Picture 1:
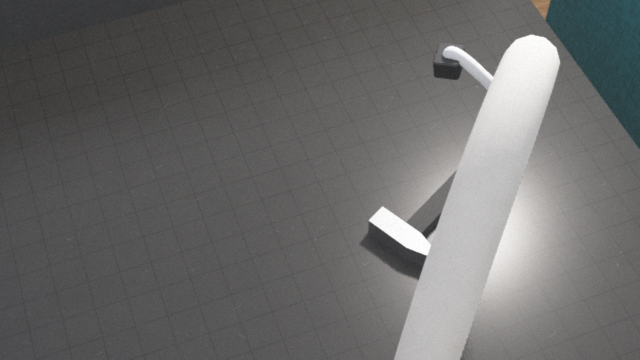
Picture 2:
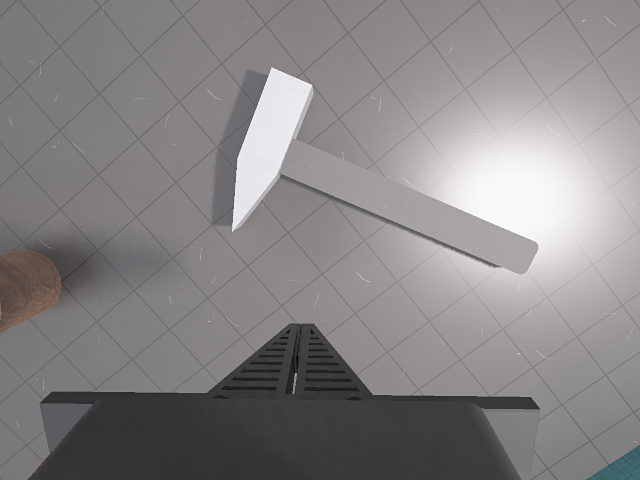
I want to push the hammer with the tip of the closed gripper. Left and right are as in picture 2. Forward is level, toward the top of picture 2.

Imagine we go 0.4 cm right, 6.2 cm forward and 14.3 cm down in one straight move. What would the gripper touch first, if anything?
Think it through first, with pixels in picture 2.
Path of the gripper's tip: (301, 331) to (318, 175)
Height above the table: 15.3 cm to 1.1 cm
After 14.4 cm, a finger hits the hammer at (316, 187).
Answer: The hammer
